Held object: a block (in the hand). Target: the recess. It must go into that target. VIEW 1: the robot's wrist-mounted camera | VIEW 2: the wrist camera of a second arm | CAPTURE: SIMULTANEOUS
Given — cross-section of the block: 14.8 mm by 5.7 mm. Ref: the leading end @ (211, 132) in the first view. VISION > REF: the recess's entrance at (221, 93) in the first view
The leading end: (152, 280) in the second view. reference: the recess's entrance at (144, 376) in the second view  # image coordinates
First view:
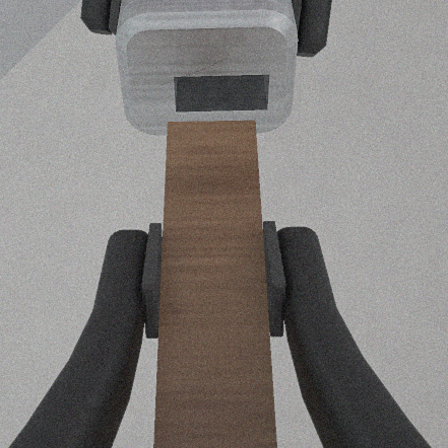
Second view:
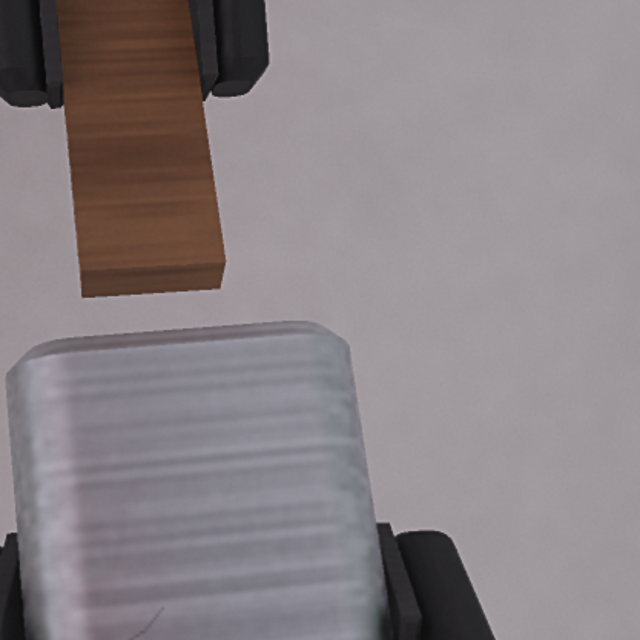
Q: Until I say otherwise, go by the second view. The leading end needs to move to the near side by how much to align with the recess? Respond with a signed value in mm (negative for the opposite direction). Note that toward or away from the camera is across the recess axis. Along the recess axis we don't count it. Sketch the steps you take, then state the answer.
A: The second view: leading end at (152, 280), recess at (144, 376)
The first view: leading end at (211, 132), recess at (221, 93)
Let g be the gap along the axis, d the offset away from the second view's camera, and s the offset to the right in the second view
s ≈ 1.9 mm
In the second view it looks 9.7 mm out along the axis: 0.96 g - 0.28 d = 9.7
In the first view it looks 6.5 mm out along the axis: 0.6 g + 0.79 d - 0.09 s = 6.5
Solving: g = 10.3 mm, d = 0.6 mm
So: +0.6
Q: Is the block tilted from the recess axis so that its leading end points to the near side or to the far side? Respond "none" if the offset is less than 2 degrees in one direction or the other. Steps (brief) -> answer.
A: Leading end at (152, 280)
30 mm back along its center line: (124, 45)
If it were straight, that would be at (123, 22)
The difference has a component of 21.2 px to the far side
At about 5.5 px/mm, that's 21.2 / 5.5 = 3.9 mm
Its back end leans asin(3.9 / 30) = 7° that way, so its leading end points to the near side
So: near side
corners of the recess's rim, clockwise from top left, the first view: (173, 76), (269, 74), (267, 109), (175, 112)
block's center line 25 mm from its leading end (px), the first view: (213, 256)
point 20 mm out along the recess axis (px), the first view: (224, 169)
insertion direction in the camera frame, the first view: [0.01, -0.70, 0.71]
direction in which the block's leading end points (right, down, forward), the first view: [0.01, -0.79, 0.61]
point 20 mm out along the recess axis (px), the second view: (124, 193)
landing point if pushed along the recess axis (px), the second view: (163, 375)
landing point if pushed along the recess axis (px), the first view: (210, 95)
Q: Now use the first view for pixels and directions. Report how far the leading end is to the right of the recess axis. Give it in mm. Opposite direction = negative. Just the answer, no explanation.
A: -2.0
